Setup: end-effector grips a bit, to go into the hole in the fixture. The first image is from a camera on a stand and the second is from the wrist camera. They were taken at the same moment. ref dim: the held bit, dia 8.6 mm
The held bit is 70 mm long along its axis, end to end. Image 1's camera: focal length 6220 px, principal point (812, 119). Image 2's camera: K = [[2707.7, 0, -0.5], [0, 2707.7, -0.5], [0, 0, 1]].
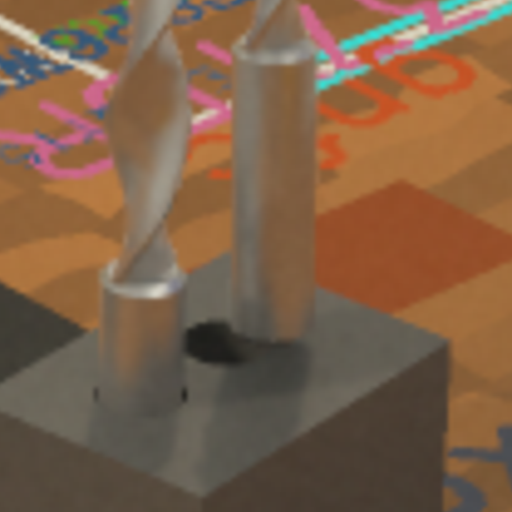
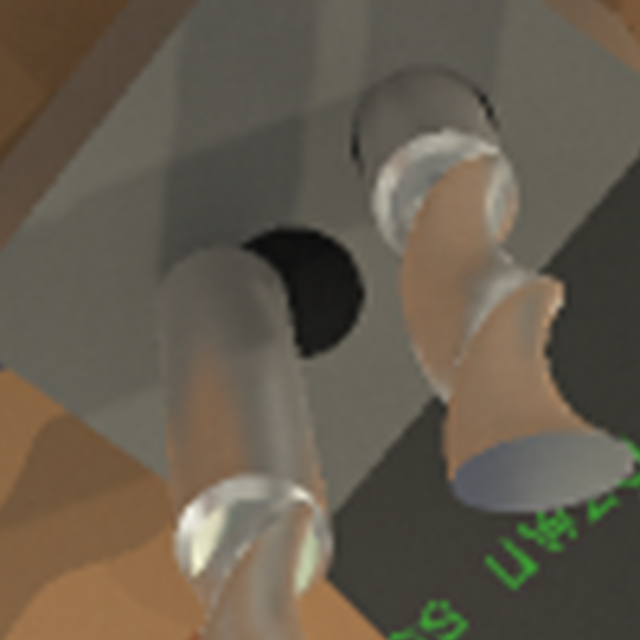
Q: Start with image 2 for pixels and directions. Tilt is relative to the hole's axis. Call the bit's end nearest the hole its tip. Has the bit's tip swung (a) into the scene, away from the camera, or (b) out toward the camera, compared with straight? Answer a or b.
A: b
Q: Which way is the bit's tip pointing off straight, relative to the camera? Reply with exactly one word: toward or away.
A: toward
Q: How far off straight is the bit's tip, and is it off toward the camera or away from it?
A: 5.2°, toward the camera
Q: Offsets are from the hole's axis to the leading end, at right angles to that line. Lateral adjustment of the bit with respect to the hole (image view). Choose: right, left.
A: Right
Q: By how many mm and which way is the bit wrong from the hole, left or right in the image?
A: 5 mm left
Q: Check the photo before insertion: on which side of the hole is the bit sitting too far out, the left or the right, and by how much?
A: The left, 5 mm
